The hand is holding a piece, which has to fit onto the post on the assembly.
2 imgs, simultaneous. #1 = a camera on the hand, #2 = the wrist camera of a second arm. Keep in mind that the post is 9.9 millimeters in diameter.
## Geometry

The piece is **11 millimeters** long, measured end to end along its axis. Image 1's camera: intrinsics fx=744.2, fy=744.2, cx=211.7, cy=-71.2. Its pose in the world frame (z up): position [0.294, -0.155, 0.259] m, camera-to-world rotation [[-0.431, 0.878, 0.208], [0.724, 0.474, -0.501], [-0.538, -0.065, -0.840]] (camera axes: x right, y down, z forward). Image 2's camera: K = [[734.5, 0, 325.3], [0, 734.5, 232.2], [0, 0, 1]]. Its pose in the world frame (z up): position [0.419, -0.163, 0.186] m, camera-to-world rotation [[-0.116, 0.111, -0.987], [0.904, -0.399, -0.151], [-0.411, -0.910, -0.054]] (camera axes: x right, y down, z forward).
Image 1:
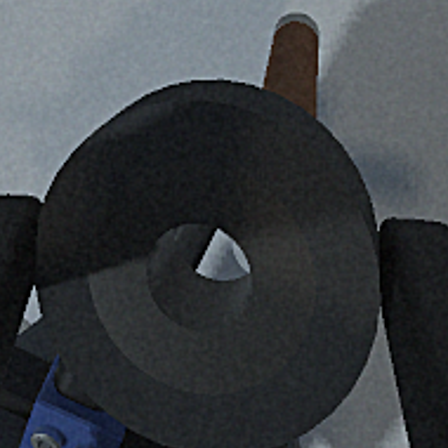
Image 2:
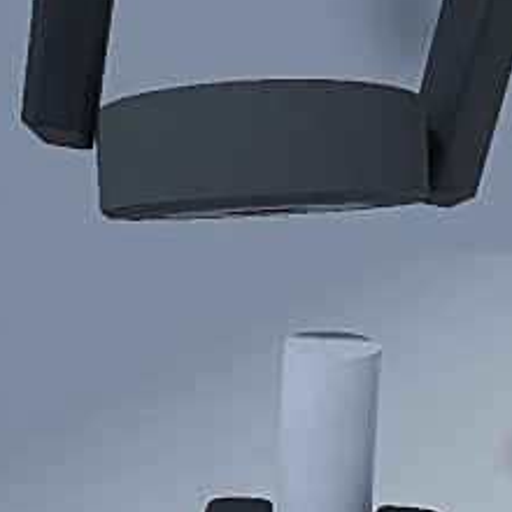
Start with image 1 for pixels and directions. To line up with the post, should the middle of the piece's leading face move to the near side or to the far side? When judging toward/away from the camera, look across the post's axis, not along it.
Far side
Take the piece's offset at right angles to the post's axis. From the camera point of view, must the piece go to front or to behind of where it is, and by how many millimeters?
To behind, 8 mm
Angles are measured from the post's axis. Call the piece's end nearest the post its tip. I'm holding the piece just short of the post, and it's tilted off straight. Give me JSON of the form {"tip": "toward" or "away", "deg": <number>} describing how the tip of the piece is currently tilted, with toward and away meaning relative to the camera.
{"tip": "away", "deg": 8}
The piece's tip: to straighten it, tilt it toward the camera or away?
Toward, by 8°.
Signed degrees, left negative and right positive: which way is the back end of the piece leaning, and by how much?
-5°
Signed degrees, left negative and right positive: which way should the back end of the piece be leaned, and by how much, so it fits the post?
+5°
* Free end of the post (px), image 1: (270, 246)
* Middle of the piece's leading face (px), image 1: (219, 233)
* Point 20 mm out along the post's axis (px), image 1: (256, 357)
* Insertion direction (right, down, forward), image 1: [0.15, -0.16, 0.98]
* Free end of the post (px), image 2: (332, 343)
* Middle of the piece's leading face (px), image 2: (268, 211)
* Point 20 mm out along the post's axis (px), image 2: (342, 145)
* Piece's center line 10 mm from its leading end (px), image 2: (262, 119)
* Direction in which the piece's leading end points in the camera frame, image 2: [0.06, 1.00, 0.00]
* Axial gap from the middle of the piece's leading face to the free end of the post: 1.3 cm
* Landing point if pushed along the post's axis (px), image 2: (263, 324)
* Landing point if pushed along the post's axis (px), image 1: (232, 178)
